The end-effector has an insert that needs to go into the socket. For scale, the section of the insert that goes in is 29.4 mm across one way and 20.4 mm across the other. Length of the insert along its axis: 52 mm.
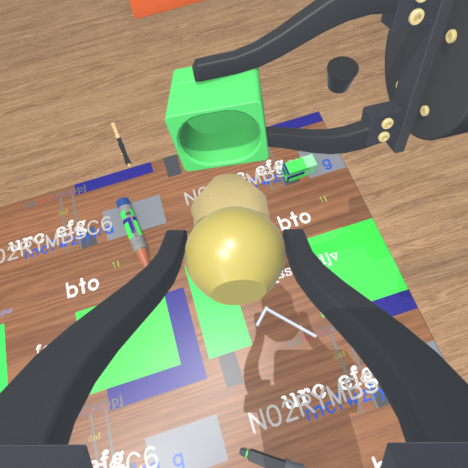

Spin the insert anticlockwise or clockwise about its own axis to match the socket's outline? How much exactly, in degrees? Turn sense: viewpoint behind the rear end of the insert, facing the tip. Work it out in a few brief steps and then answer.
Across its tip, its midline runs from [211, 183] to [243, 180]
Matched to the socket, that would run from [212, 185] to [243, 179]
So it's rolled about 8° clockwise
Answer: anticlockwise, 8°
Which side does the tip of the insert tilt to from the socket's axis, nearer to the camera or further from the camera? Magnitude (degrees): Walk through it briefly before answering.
If it were straight, the insert would be seen about 44° from end-on
It's seen about 46° from end-on
Its rear end leans 46 - 44 = 2° further from the camera, so its tip points nearer to the camera
Answer: nearer, 2°
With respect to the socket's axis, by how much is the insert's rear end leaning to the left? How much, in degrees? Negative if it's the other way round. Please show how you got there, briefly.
Tip at [227, 182]
50 mm back along its center line: [238, 289]
If it were straight, that would be at [228, 287]
The difference has a component of 10.6 px to the right
At about 2.97 px/mm, that's 10.6 / 2.97 = 3.6 mm
Its rear end leans asin(3.6 / 50) = 4° that way, so its tip points to the left
Answer: -4
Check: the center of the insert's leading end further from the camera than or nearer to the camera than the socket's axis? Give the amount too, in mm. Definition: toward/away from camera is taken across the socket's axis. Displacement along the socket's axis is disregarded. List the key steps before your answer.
Tip at [227, 182], socket at [219, 140]
Gap along the axis ≈ 12.1 mm
Pushed straight in, it lands at [227, 162]
Its miss has a component of 22.5 px further from the camera
Scale that way ≈ 1.85 px/mm
Offset = 22.5 / 1.85 = 12.2 mm
Answer: further, 12.2 mm
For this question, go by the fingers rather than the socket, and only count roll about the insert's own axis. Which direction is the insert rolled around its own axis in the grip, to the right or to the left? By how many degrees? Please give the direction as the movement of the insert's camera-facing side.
left, 2°
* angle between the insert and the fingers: 29°
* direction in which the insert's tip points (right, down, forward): [-0.08, -0.81, 0.58]
